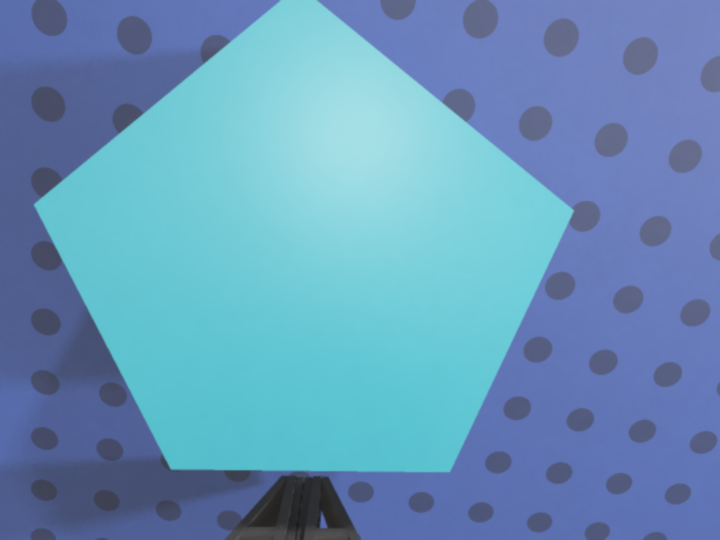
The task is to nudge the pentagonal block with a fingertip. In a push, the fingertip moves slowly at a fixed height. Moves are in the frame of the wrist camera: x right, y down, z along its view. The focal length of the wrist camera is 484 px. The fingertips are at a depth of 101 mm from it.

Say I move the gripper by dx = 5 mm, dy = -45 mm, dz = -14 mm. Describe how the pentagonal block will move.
It slides along with almost no turn.

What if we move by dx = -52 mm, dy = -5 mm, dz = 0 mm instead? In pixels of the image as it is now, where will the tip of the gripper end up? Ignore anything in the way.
(56, 465)

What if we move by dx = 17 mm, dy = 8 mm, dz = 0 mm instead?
(388, 531)
